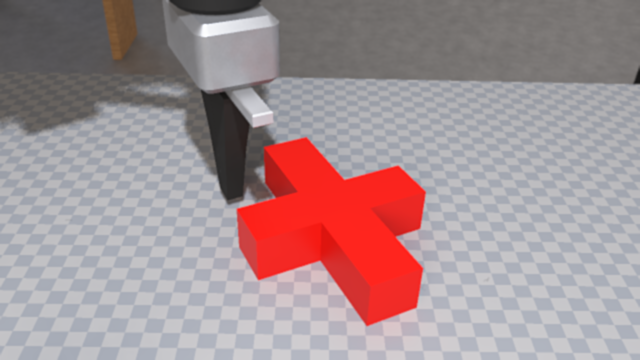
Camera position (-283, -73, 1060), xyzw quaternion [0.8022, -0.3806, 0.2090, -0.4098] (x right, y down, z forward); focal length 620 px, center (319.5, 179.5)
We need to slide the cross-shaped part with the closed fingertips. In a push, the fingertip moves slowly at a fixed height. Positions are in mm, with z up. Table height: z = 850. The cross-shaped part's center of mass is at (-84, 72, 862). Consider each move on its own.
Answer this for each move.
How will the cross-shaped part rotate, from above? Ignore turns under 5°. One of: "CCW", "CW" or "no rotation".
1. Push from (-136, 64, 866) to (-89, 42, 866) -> CCW
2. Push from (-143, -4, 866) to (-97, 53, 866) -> no rotation
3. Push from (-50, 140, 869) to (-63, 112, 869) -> no rotation
